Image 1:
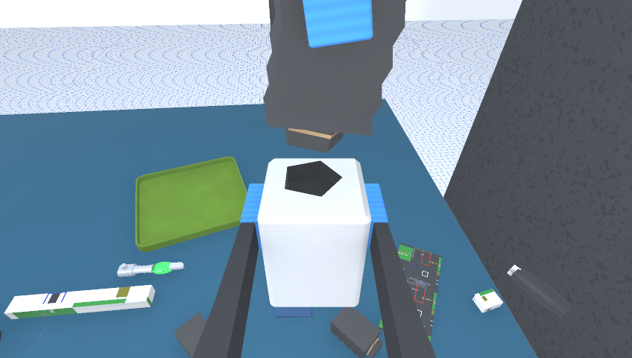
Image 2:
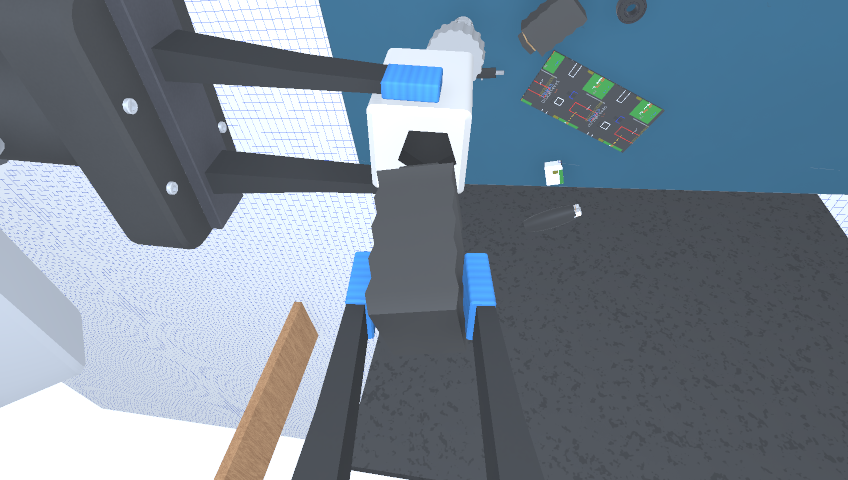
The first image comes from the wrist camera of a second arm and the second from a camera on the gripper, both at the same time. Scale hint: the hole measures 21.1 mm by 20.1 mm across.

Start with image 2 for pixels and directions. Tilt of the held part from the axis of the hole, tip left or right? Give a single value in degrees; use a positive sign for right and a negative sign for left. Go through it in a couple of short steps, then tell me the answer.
Tip at (423, 182)
50 mm back along its center line: (421, 326)
If it were straight, that would be at (404, 309)
The difference has a component of 20.5 px right
At about 3.96 px/mm, that's 20.5 / 3.96 = 5.2 mm
Its rear end leans asin(5.2 / 50) = 6° that way, so its tip points left
Final answer: -6
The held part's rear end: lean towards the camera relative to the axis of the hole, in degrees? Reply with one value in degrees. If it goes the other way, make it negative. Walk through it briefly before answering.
Tip at (423, 182)
50 mm back along its center line: (421, 326)
If it were straight, that would be at (404, 309)
The difference has a component of 18.1 px farther from the camera
At about 2.22 px/mm, that's 18.1 / 2.22 = 8.2 mm
Its rear end leans asin(8.2 / 50) = 9° that way, so its tip points closer to the camera
Final answer: -9
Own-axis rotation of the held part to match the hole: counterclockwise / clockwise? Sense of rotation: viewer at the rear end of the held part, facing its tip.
Clockwise
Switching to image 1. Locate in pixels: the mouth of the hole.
(311, 177)
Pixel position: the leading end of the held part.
(310, 138)
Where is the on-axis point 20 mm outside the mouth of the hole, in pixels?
(310, 126)
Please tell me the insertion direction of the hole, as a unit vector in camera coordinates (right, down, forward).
[0.00, 0.80, 0.61]
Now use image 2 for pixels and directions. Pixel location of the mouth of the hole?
(427, 154)
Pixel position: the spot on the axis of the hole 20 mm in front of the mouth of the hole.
(421, 190)
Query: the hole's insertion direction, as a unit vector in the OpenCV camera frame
[0.10, -0.71, 0.69]
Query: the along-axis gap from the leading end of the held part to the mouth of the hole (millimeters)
15.9
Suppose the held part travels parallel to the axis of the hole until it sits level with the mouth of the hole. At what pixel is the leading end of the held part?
(427, 153)
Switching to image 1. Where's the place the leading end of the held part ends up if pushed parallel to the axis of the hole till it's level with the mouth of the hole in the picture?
(311, 177)
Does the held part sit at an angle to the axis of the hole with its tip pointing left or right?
Left
